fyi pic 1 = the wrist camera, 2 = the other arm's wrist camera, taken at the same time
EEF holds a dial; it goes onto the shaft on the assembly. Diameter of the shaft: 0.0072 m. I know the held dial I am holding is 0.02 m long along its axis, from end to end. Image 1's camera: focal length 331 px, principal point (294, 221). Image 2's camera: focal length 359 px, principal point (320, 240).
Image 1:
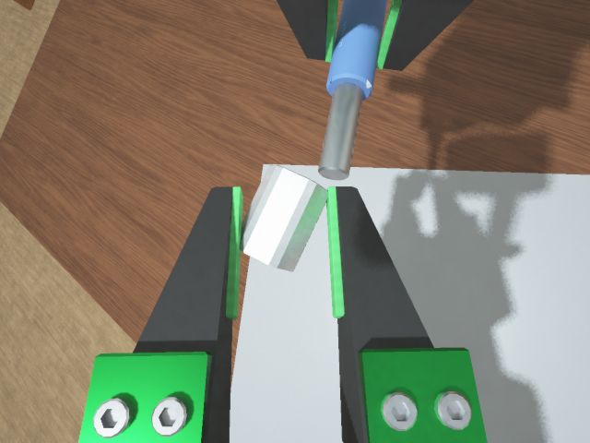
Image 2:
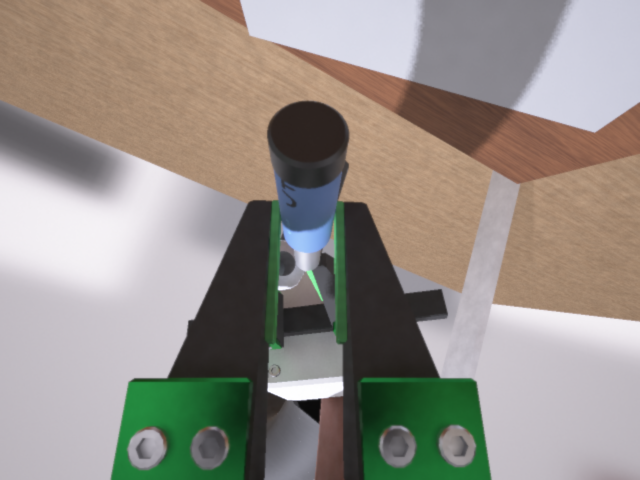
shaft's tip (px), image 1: (333, 175)
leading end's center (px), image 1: (300, 178)
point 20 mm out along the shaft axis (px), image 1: (317, 260)
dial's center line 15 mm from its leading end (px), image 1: (272, 237)
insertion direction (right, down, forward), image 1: [0.20, -0.96, 0.21]
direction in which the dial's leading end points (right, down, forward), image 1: [0.43, -0.90, 0.00]
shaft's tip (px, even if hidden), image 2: (307, 259)
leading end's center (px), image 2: (283, 263)
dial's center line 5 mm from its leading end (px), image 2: (280, 265)
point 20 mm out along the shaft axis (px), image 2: (307, 277)
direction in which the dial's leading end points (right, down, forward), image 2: [0.29, -0.16, -0.94]
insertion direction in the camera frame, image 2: [0.03, -0.36, -0.93]
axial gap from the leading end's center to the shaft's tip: 2.4 mm
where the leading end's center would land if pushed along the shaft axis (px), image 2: (282, 261)
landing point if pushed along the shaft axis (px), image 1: (302, 169)
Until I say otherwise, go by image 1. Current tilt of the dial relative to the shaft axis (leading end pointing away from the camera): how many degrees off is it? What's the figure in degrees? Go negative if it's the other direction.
-12
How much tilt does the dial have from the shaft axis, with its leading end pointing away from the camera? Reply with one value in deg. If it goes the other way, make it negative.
-12
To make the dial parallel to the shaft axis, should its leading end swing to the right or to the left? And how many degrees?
left, 14°
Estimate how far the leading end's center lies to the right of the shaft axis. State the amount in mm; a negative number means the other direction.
-7.3
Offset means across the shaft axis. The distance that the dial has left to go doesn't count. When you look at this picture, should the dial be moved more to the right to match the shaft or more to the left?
right
